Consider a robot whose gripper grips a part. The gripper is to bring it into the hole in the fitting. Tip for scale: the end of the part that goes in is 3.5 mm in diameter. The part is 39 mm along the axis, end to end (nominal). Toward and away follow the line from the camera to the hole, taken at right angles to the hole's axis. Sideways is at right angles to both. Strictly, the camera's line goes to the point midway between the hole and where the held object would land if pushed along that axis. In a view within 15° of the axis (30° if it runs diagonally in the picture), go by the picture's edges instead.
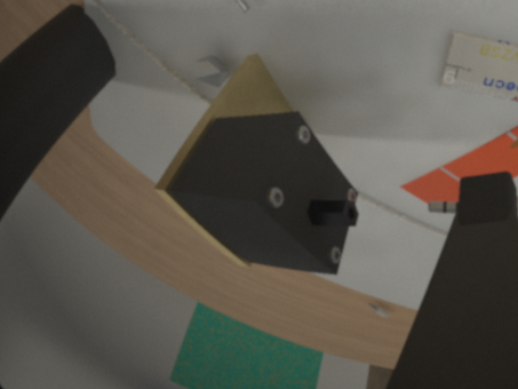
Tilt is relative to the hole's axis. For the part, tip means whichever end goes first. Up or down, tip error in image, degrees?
Up 8°
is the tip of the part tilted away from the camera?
no
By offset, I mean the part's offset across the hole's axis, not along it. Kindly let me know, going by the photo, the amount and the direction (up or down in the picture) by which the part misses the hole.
Up, 1.2 mm
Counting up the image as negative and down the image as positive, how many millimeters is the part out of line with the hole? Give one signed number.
-1.2 mm
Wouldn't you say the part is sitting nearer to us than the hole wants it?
Yes
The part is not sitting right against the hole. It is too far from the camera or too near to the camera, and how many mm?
Too near to the camera, by 1.8 mm.
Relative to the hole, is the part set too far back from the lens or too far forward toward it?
Too far forward toward the lens, 1.8 mm.
